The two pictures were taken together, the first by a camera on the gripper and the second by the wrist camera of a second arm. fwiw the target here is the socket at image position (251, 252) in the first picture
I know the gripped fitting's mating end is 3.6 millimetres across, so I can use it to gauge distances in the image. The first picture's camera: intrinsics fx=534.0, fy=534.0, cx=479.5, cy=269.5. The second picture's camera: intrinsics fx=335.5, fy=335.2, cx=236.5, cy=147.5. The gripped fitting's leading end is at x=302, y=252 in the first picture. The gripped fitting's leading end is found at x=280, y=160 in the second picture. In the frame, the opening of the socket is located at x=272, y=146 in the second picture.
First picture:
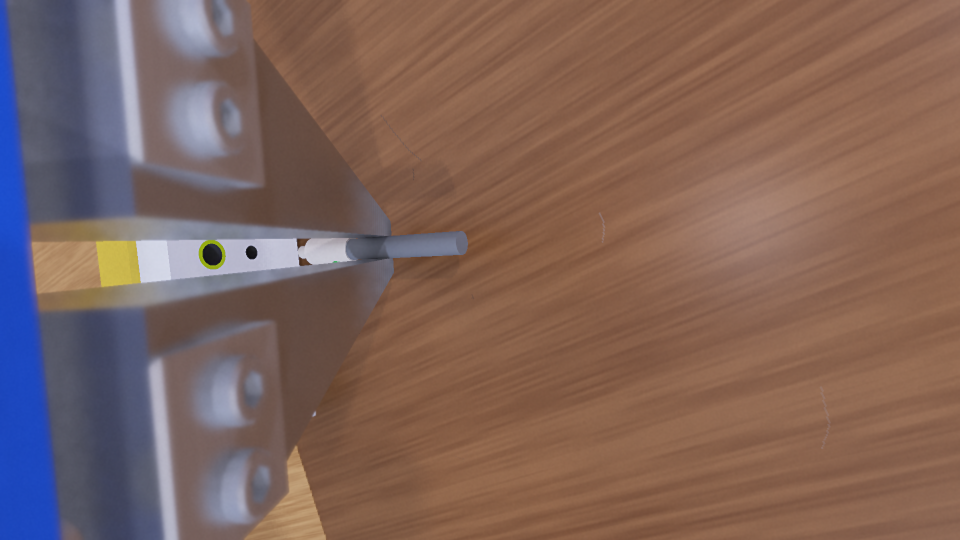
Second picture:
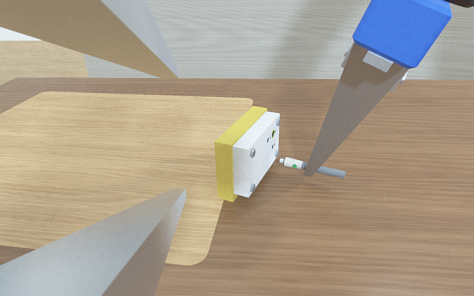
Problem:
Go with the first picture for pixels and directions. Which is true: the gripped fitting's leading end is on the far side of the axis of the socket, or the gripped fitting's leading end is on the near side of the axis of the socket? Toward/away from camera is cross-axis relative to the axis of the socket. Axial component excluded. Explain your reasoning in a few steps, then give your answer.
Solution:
The first picture: tip at x=302, y=252, socket at x=251, y=252
The second picture: tip at x=280, y=160, socket at x=272, y=146
Let g be the gap along the axis, d the offset away from the first picture's camera, and s the offset downward in the first picture
s ≈ 1.7 mm
In the first picture it looks 13.7 mm out along the axis: 0.65 g + 0.76 d - 0.01 s = 13.7
In the second picture it looks 8.9 mm out along the axis: 0.96 g + 0.15 d - 0.23 s = 8.9
Solving: g = 7.9 mm, d = 11.3 mm
So: Far side
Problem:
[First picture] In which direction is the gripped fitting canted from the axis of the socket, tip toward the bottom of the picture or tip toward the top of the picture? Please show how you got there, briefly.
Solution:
Tip at x=302, y=252
50 mm back along its center line: x=447, y=243
If it were straight, that would be at x=447, y=235
The difference has a component of 8.5 px toward the bottom of the picture
At about 3.97 px/mm, that's 8.5 / 3.97 = 2.1 mm
Its back end leans asin(2.1 / 50) = 2° that way, so its tip points toward the top of the picture
So: Up
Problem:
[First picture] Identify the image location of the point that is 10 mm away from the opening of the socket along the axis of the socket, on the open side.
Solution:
x=276, y=249
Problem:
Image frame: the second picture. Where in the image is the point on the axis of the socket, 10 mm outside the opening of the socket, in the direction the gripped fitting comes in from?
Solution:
x=283, y=148
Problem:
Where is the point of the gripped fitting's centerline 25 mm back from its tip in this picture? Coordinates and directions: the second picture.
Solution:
x=308, y=166
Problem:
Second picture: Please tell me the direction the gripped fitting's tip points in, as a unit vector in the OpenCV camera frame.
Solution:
[-0.89, -0.20, 0.42]
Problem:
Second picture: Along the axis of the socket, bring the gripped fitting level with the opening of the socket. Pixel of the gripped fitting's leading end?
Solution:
x=271, y=158
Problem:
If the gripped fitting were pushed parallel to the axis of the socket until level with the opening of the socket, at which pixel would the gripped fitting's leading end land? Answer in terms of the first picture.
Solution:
x=283, y=254
